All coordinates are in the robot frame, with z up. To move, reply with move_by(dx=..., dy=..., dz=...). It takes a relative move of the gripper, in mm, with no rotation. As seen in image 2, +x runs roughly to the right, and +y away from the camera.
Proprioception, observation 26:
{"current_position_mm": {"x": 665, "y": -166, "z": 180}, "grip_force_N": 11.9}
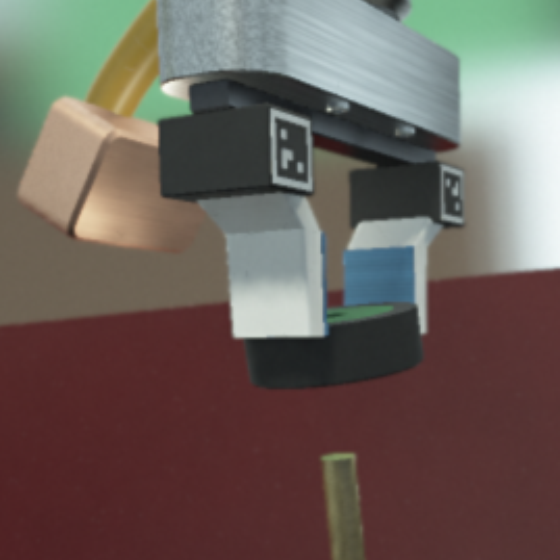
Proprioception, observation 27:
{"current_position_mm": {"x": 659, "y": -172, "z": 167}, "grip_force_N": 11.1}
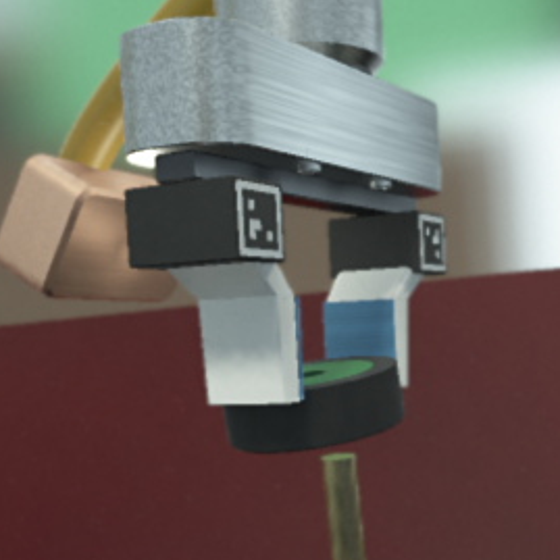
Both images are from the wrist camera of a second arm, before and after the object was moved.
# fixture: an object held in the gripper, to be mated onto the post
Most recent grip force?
11.1 N

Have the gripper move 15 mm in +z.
move_by(dx=0, dy=0, dz=15)
